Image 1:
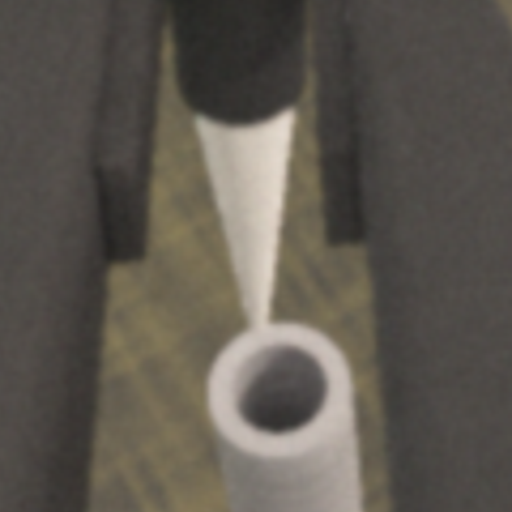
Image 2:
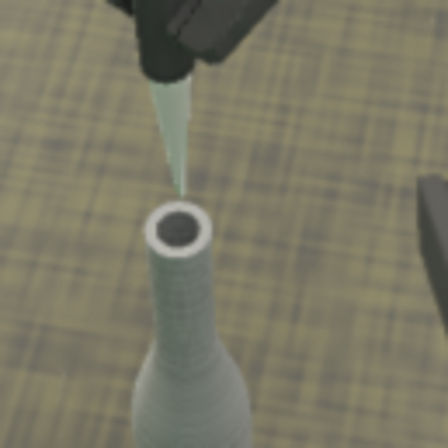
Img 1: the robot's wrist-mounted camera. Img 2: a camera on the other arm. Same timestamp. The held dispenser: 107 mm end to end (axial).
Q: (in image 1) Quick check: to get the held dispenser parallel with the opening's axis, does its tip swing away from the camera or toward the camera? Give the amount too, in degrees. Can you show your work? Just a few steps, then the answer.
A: Tip at (257, 322)
30 mm back along its center line: (244, 113)
If it were straight, that would be at (226, 110)
The difference has a component of 6.0 px toward the camera
At about 11.48 px/mm, that's 6.0 / 11.48 = 0.5 mm
Its top leans asin(0.5 / 30) = 1° that way, so its tip points away from the camera
Answer: 1 degree toward
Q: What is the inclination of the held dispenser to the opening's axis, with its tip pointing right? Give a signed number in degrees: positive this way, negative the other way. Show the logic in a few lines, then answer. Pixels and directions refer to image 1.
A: Tip at (257, 322)
30 mm back along its center line: (244, 113)
If it were straight, that would be at (226, 110)
The difference has a component of 17.8 px right
At about 13.95 px/mm, that's 17.8 / 13.95 = 1.3 mm
Its top leans asin(1.3 / 30) = 2° that way, so its tip points left
Answer: -2
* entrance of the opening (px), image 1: (279, 388)
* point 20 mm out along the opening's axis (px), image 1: (262, 268)
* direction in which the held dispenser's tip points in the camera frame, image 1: [0.01, 0.70, 0.71]
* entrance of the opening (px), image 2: (178, 229)
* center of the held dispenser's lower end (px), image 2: (181, 192)
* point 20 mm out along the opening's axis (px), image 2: (173, 166)
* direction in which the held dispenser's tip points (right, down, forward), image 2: [0.05, 0.65, 0.76]
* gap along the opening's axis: 12.3 mm
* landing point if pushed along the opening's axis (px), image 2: (183, 230)
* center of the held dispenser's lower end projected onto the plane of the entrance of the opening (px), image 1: (268, 393)
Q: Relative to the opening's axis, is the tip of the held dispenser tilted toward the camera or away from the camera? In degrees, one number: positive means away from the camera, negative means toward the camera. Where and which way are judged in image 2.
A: -2
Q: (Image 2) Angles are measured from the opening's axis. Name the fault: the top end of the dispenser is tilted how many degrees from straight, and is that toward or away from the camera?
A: 2 degrees away from the camera
